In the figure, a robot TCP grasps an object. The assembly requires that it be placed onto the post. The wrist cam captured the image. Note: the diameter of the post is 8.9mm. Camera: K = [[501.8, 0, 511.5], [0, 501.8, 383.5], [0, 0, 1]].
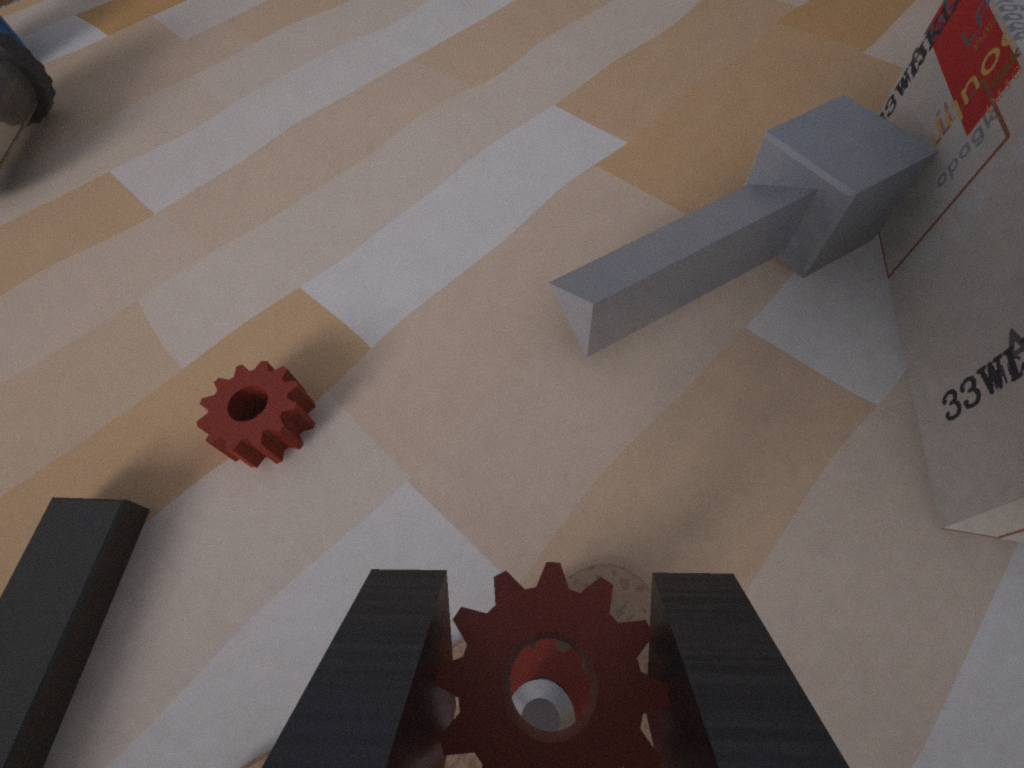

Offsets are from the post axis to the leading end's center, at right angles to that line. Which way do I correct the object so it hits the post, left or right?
left

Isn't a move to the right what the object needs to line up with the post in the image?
No

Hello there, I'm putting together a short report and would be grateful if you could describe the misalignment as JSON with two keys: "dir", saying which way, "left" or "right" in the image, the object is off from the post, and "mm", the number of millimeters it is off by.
{"dir": "right", "mm": 1.3}

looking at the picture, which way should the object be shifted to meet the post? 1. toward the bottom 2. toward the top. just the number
1
